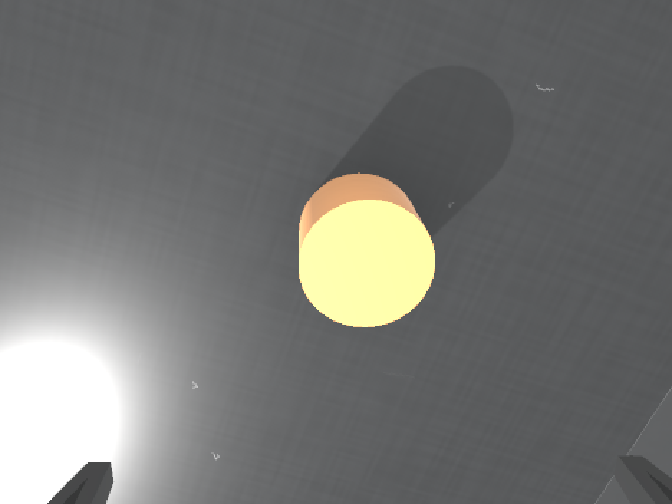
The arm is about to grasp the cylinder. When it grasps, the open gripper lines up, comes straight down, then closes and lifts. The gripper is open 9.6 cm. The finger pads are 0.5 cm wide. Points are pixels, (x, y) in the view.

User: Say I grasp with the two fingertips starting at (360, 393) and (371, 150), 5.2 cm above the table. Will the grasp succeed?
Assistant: No.
